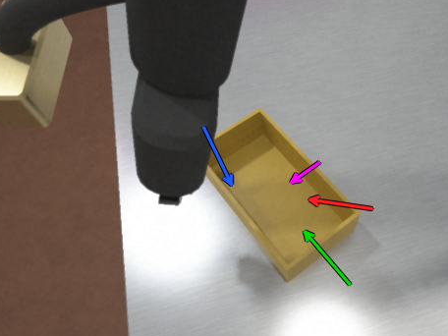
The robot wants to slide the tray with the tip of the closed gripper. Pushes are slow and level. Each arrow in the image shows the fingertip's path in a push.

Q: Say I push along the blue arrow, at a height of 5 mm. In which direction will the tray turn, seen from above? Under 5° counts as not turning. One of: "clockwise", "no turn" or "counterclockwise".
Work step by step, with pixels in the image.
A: The push goes from [203, 127] to [231, 183].
In the image, it goes mostly down.
The center of mass is at [274, 193]. Projected to the push's height, it's at [275, 197].
The push's line passes left of the center of mass.
Pushing down, left of the center of mass, turns it counterclockwise.
Answer: counterclockwise
